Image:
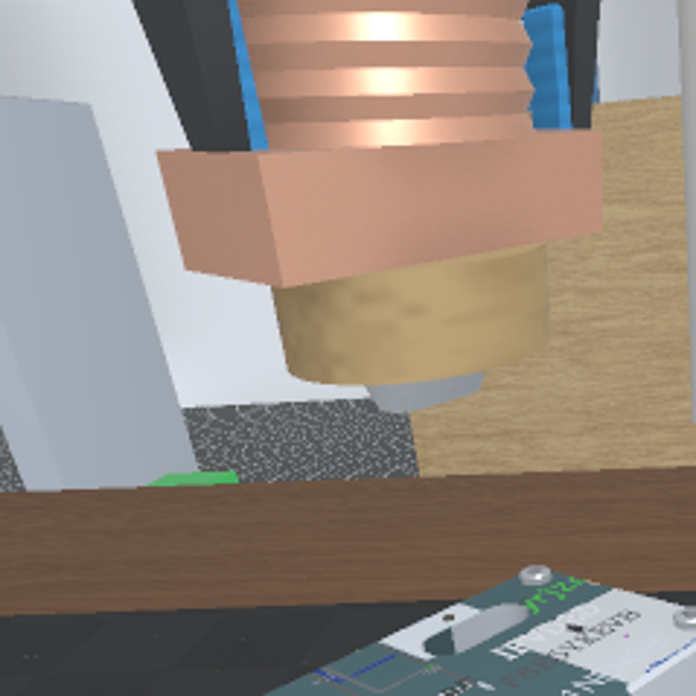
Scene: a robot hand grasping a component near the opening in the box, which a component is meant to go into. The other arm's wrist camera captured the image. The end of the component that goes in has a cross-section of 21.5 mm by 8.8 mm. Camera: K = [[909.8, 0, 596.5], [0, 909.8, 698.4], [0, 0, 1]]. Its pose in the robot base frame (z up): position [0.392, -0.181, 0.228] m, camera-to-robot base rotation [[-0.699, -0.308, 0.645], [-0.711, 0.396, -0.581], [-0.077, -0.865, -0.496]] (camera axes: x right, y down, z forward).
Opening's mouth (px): (477, 628)
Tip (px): (430, 397)
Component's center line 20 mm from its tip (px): (412, 251)
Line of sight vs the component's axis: 74.8 deg
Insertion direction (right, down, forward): [0.08, 0.87, 0.50]
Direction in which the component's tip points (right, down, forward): [0.02, 0.83, 0.56]
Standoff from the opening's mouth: 38 mm
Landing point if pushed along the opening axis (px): (467, 626)

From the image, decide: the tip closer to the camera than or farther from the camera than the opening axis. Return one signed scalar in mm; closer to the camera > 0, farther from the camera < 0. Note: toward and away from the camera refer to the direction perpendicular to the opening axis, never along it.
-1

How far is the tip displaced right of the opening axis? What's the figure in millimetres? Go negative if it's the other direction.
-2

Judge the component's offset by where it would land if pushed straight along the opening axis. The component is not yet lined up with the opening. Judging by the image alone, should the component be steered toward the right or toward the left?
Toward the right

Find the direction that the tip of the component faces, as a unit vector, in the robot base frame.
[0.09, -0.01, -1.00]

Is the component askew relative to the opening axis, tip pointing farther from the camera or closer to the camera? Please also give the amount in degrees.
4.7 deg farther

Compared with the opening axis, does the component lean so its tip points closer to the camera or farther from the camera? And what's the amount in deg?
4.7 deg farther

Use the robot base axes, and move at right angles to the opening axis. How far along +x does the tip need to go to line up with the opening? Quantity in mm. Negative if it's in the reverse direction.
-2

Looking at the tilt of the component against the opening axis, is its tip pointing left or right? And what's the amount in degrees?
2.4 deg left

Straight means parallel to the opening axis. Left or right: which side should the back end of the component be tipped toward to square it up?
Left

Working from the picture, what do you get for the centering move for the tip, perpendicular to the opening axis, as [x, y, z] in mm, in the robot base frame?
[-2.1, -0.4, 0.0]

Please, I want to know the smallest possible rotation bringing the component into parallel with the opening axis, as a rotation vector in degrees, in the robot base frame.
[1, 5, 0]
